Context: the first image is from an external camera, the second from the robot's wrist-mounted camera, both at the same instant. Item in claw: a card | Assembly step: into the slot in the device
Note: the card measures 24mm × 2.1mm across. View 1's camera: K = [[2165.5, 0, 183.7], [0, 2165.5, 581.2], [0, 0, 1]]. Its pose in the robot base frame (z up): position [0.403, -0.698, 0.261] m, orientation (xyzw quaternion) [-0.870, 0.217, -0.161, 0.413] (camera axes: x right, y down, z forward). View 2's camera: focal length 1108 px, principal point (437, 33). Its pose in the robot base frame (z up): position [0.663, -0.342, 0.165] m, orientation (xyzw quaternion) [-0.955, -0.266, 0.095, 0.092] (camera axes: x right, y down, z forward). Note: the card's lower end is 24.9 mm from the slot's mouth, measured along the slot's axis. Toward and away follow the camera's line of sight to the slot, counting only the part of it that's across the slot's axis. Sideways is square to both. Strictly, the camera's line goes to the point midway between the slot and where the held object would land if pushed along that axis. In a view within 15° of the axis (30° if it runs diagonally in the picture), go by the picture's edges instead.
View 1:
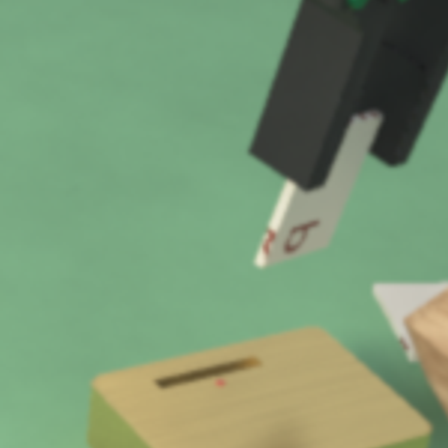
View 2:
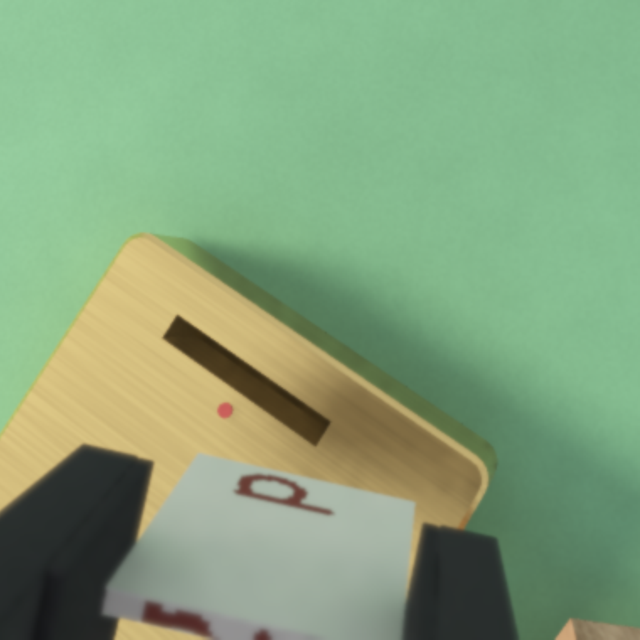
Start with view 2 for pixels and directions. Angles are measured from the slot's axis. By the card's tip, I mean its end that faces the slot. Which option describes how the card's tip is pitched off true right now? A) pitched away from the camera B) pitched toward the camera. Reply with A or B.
A
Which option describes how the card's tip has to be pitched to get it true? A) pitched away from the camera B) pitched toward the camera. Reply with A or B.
B
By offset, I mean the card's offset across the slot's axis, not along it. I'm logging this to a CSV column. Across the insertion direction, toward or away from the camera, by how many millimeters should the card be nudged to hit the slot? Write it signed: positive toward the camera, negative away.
-10
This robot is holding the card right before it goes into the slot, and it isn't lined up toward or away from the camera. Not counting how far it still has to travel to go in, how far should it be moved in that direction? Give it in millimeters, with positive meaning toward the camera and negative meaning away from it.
-10 mm
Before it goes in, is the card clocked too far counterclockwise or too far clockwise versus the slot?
counterclockwise
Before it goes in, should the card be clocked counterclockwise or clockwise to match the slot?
clockwise
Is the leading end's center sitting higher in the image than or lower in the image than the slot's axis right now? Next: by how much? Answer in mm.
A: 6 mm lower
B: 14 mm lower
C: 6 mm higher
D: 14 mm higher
B
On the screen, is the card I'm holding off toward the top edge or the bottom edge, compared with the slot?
bottom
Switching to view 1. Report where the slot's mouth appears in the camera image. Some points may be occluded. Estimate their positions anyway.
(208, 372)
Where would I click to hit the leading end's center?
(291, 255)
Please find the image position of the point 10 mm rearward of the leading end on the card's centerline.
(308, 214)
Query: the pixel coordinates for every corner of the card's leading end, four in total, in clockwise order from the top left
(254, 263), (320, 242), (327, 247), (262, 268)
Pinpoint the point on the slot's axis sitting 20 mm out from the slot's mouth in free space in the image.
(219, 290)
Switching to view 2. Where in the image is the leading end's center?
(304, 486)
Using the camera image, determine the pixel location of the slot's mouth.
(245, 379)
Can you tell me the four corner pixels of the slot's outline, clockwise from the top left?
(177, 314), (331, 421), (315, 447), (161, 338)
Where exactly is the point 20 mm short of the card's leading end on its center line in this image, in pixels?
(274, 568)
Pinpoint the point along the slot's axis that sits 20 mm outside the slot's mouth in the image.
(193, 392)
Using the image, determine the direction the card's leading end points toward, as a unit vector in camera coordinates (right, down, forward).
[0.02, 0.04, 1.00]
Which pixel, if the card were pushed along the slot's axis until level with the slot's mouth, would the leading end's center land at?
(352, 454)
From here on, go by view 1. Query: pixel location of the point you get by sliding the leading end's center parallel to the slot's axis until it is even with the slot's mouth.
(276, 356)
